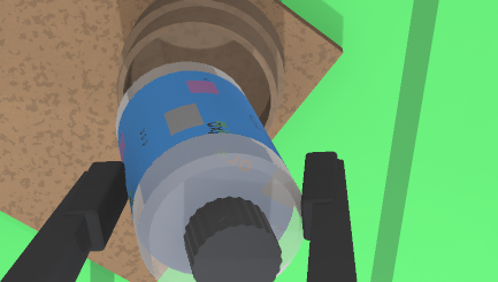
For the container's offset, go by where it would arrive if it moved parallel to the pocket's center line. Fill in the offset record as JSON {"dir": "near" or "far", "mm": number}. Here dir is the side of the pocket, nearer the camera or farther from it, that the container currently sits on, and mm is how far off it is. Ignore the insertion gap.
{"dir": "far", "mm": 5}
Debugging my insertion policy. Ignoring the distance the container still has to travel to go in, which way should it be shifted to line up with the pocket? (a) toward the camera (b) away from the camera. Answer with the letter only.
a
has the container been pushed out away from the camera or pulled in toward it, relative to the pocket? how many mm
pushed out away from the camera, 5 mm
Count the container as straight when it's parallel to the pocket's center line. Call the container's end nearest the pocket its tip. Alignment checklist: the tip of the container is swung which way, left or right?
left
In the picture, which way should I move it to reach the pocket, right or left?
right
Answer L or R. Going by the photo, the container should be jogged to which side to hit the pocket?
R
